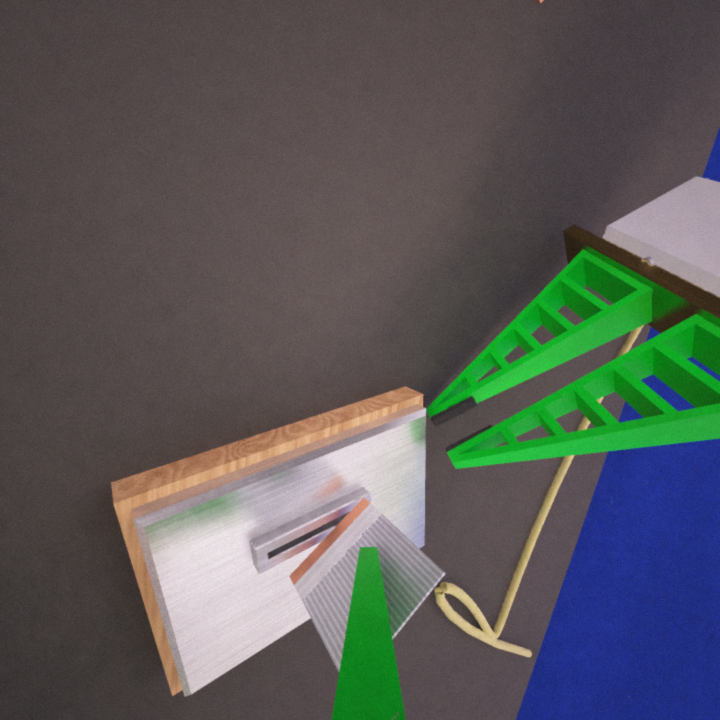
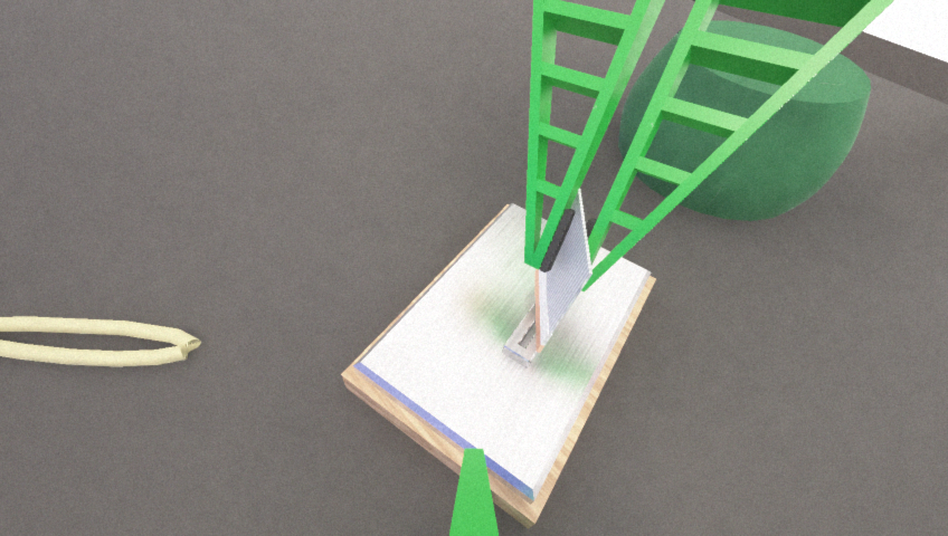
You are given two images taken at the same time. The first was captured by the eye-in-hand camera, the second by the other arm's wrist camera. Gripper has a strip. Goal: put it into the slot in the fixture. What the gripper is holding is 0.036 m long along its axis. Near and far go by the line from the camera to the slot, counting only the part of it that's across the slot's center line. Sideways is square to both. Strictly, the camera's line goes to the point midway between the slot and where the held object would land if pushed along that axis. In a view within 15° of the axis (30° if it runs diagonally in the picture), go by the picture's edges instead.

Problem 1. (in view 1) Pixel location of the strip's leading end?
[329, 536]
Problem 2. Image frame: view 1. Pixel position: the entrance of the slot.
[319, 531]
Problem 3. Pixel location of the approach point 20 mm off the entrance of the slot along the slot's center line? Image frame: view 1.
[357, 577]
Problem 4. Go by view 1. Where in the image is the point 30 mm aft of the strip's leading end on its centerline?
[383, 608]
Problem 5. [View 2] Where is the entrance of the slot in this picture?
[546, 310]
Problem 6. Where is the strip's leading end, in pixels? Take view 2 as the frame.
[537, 309]
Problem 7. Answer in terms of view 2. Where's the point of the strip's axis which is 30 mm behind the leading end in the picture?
[574, 244]
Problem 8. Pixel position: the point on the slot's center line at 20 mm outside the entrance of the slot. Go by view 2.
[561, 270]
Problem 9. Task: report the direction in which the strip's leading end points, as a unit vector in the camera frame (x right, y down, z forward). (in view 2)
[-0.20, 0.63, 0.75]
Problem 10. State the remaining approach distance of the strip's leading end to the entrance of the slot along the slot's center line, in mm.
1.2 mm
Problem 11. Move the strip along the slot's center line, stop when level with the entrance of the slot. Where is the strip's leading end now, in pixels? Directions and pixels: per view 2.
[536, 311]
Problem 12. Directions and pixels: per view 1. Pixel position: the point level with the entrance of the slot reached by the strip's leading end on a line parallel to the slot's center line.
[327, 533]
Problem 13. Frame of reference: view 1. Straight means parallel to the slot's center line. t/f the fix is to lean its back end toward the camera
false
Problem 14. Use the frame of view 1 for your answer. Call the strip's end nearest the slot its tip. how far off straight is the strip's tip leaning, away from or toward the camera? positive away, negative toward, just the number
+7°
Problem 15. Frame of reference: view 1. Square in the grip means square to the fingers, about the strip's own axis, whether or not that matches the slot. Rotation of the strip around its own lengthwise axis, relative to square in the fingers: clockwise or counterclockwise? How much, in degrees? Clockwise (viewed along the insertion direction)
Counterclockwise, 30°
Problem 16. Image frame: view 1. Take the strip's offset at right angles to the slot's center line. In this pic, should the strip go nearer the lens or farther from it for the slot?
Nearer
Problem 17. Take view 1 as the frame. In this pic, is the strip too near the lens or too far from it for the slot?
Too far
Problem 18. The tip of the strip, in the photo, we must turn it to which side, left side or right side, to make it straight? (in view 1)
left
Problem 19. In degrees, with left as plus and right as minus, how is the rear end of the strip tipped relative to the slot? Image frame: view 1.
+2°
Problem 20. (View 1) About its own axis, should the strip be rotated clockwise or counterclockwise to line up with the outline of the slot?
Clockwise
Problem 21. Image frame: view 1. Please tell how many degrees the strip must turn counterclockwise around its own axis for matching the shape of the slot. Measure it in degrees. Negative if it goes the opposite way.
-29
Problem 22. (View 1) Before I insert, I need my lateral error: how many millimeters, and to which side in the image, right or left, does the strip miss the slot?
1.2 mm, right
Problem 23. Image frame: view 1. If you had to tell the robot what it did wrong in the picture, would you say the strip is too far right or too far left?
I'd say it's too far right.
